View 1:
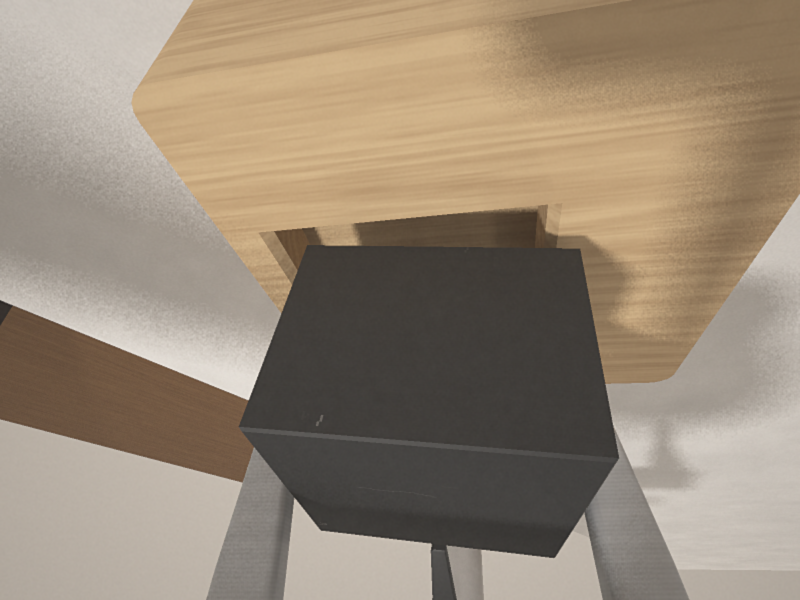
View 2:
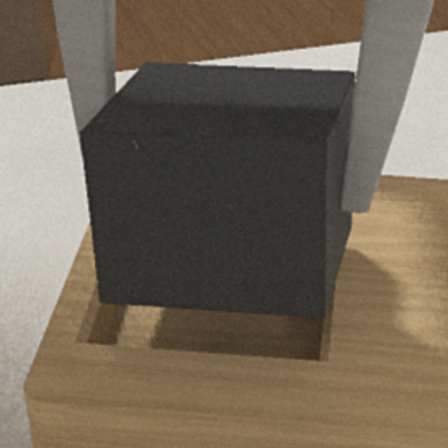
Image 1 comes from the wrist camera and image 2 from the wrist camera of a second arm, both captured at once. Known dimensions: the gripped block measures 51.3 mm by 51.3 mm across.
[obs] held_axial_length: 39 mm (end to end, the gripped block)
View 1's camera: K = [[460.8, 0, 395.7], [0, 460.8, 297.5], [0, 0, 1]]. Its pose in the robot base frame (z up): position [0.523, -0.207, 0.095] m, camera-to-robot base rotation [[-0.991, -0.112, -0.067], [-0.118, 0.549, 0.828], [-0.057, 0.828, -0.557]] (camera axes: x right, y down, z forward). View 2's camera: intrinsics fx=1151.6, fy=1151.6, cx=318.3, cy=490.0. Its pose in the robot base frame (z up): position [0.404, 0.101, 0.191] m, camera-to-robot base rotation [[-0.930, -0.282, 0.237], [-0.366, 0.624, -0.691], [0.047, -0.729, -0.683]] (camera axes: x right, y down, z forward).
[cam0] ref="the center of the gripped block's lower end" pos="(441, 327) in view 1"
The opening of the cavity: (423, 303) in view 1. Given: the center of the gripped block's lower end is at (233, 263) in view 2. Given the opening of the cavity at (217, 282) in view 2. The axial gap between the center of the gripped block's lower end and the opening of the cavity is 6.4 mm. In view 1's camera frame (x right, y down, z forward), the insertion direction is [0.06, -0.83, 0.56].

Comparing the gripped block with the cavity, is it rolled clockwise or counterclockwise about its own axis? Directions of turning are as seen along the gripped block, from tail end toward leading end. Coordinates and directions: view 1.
clockwise

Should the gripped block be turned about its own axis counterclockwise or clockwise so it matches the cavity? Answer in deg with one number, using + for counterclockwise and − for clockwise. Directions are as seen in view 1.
4.5

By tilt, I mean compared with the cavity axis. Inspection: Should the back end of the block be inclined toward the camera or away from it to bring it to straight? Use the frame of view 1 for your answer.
The back end should be inclined 7.0° away from the camera.

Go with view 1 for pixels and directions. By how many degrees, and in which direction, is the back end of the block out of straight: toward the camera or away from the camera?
7.0°, toward the camera
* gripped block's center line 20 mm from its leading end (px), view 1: (434, 406)
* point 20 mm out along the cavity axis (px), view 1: (420, 381)
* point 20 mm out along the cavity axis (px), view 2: (216, 209)
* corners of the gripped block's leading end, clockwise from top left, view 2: (156, 216), (351, 228), (325, 319), (99, 304)
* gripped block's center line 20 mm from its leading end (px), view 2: (230, 183)
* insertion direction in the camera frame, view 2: [-0.05, 0.73, 0.68]
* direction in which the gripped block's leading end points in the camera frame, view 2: [0.00, 0.81, 0.58]
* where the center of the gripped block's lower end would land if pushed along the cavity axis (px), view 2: (234, 286)
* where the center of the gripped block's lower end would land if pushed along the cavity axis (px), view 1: (441, 304)
